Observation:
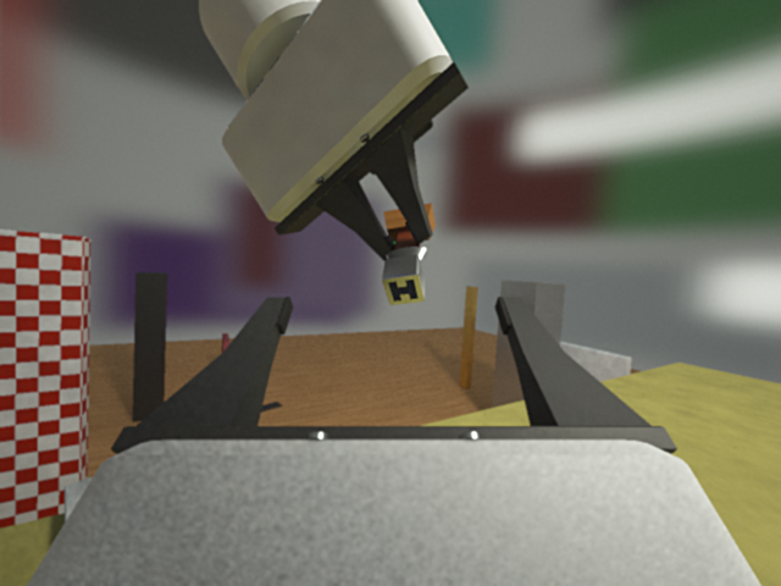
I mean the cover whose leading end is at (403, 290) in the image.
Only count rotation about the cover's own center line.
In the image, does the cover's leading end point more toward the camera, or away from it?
Toward
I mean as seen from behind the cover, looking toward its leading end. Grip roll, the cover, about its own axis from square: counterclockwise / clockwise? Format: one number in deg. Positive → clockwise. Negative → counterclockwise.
-27
